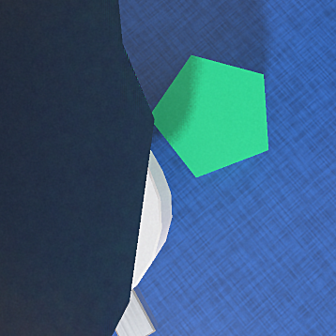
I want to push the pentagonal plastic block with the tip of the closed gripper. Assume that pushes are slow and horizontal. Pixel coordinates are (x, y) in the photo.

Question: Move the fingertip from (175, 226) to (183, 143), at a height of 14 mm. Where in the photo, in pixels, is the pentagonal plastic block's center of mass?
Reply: (213, 121)

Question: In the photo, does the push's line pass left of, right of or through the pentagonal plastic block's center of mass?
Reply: Left of it

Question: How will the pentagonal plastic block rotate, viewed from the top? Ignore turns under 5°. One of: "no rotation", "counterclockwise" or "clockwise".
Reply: clockwise
